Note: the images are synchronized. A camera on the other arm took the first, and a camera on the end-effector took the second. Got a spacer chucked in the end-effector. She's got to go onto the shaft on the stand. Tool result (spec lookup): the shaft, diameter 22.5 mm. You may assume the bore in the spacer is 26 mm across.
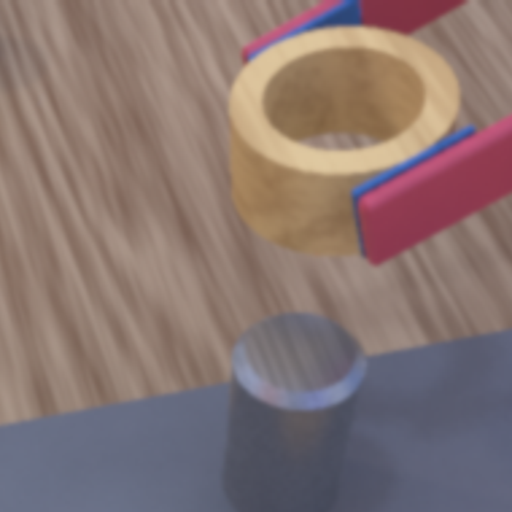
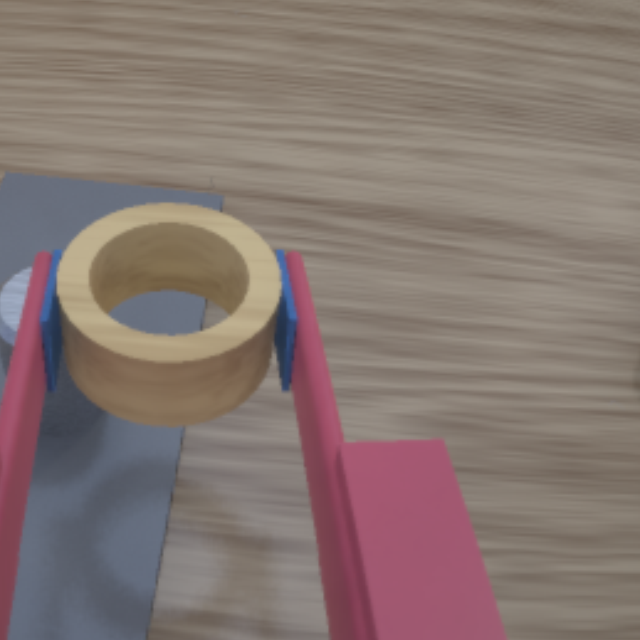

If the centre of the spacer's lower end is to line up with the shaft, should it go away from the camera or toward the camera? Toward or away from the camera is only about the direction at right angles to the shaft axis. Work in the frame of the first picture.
toward
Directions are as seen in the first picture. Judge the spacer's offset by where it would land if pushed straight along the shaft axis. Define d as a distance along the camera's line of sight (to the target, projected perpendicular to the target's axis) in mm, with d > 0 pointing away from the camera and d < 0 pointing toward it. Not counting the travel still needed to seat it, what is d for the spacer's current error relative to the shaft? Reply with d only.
30
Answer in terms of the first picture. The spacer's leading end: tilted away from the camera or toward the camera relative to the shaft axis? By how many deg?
away, 2 degrees
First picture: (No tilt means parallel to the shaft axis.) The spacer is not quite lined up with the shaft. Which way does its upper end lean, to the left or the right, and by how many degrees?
To the left, 4°
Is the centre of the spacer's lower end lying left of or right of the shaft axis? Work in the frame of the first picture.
right
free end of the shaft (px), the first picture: x=300, y=351
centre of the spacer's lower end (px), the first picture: x=337, y=182
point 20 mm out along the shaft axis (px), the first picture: x=314, y=256
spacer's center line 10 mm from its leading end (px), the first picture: x=340, y=133
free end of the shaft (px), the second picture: x=44, y=299
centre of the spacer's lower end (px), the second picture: x=168, y=343
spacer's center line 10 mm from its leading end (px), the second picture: x=168, y=304
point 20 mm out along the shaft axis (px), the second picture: x=32, y=229
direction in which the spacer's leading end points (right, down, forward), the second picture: [-0.01, 0.72, 0.70]
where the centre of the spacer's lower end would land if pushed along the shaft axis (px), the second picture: x=168, y=376
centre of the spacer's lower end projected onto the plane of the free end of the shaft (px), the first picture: x=330, y=230
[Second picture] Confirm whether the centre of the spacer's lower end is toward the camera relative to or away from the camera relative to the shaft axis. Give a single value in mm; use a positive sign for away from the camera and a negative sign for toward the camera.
-21
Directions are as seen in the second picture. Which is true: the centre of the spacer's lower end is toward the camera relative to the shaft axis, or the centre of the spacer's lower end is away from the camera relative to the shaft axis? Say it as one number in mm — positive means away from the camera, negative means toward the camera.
-21
